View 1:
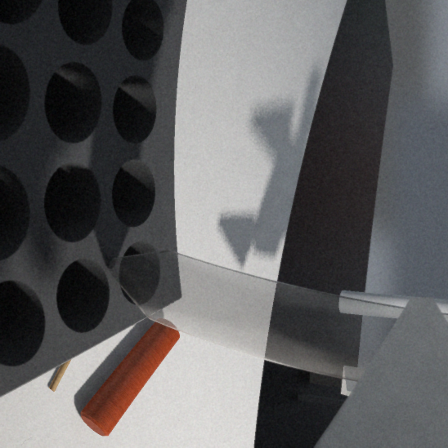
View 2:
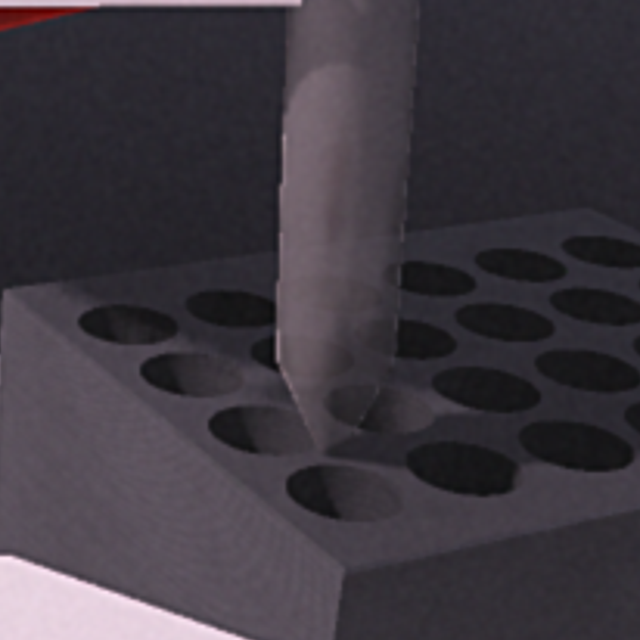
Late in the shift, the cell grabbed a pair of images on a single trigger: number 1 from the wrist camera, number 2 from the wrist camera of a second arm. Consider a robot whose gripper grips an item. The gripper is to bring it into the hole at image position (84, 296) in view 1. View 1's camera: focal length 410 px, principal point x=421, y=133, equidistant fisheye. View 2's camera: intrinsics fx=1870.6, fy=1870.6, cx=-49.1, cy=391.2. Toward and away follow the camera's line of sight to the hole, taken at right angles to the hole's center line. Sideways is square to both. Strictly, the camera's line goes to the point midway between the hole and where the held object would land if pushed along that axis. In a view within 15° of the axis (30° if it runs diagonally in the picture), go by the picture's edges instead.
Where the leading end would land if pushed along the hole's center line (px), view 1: x=110, y=265
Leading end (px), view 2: x=330, y=445

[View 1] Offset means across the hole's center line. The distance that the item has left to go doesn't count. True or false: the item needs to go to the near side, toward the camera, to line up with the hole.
True

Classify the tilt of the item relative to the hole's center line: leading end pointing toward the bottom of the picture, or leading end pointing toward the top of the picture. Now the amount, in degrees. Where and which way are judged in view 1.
Up, 5°

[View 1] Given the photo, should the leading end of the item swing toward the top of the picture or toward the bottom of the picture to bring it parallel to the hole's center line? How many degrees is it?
Down, 5°

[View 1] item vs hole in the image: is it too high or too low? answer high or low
high

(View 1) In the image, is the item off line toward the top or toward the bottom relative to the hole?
Toward the top
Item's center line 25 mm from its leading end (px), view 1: x=182, y=293
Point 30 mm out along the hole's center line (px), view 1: x=164, y=322

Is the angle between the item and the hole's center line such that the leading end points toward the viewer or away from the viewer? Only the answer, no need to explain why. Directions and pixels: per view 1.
Toward

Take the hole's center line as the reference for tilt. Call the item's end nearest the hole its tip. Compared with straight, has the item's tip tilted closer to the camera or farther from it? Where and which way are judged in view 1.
Closer to the camera.
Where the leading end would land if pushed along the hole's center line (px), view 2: x=329, y=453
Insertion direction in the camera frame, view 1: [-1.00, -0.02, 0.06]
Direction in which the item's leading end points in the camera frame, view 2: [0.06, 0.85, 0.52]
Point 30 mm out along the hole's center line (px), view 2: x=283, y=278
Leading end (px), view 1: x=114, y=266
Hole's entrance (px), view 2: x=264, y=429
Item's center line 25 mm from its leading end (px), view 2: x=336, y=324

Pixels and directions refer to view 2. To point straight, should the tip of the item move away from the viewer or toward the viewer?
toward
